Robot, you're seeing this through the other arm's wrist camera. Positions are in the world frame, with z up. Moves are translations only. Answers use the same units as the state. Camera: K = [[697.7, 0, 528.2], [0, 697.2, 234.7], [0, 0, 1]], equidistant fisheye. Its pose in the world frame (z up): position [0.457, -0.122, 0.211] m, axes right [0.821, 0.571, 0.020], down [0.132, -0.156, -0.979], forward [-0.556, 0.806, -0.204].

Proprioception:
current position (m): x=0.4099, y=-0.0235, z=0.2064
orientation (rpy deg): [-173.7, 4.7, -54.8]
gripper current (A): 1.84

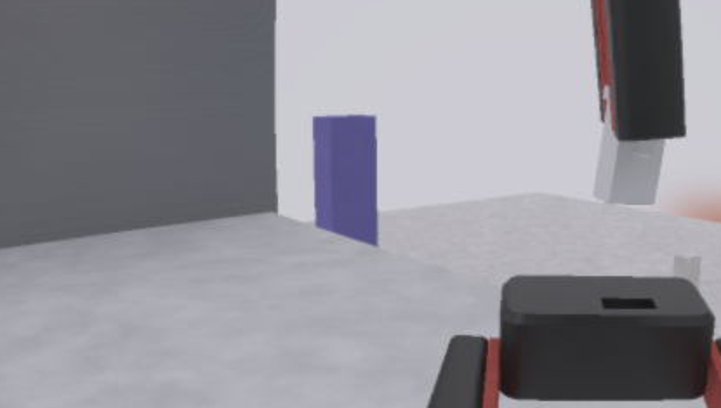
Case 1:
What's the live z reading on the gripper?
0.2064 m
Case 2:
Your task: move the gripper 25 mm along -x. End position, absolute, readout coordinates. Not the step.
x=0.3849, y=-0.0235, z=0.2064
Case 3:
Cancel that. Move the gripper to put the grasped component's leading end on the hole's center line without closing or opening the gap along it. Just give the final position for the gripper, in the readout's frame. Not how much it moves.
x=0.4085, y=-0.0162, z=0.2070
